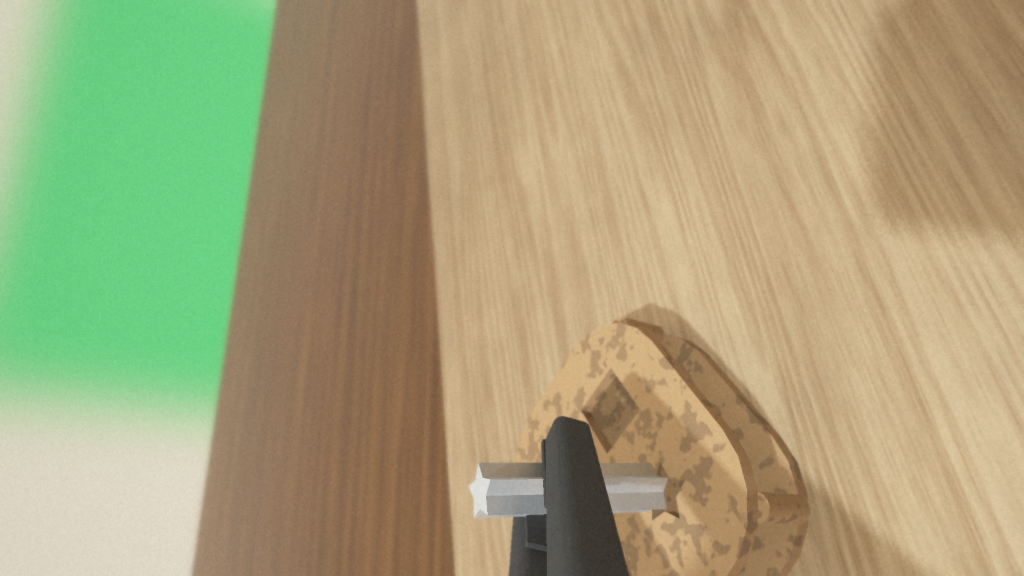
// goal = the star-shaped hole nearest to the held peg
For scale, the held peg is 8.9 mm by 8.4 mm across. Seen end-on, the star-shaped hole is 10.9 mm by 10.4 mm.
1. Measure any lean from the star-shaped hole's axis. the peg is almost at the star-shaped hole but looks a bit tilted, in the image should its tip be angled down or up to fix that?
its tip should be angled down.

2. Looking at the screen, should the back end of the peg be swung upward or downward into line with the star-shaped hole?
upward

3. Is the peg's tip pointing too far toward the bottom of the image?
No

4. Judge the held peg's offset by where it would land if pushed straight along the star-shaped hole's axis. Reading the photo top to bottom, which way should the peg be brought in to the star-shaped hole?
Toward the bottom

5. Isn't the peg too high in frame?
Yes

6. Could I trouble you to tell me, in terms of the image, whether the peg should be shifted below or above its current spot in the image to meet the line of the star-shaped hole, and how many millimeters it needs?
Below, 1 mm

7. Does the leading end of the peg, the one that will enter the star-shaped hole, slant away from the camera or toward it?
toward
